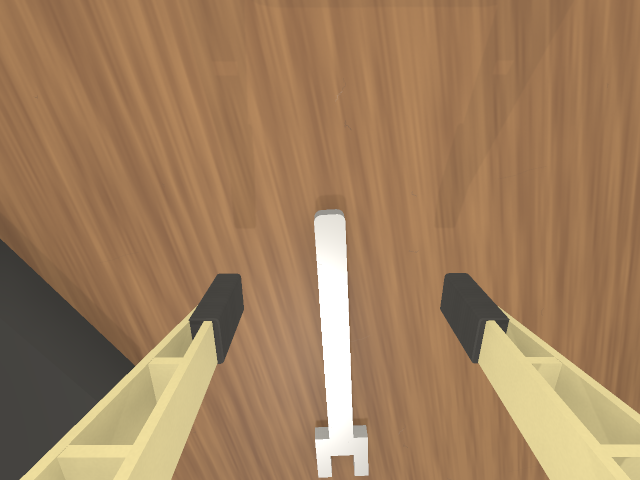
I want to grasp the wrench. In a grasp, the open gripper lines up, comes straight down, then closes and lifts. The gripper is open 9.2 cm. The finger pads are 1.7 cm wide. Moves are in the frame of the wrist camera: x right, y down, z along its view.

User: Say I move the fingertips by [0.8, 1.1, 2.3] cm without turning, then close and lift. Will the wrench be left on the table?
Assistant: Yes

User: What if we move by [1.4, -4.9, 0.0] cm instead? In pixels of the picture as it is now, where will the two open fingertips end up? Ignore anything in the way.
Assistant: [273, 187] and [472, 186]

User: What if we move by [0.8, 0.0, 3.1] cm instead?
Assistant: [269, 284] and [435, 284]

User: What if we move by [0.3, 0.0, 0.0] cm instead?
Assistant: [249, 292] and [448, 292]
